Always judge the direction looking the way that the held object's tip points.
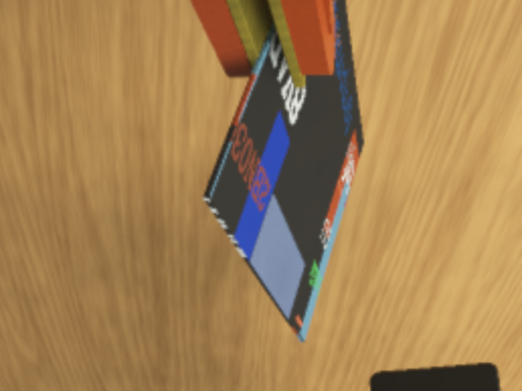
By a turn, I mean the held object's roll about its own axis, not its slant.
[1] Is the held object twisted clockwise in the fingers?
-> yes
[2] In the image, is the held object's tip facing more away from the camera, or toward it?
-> away
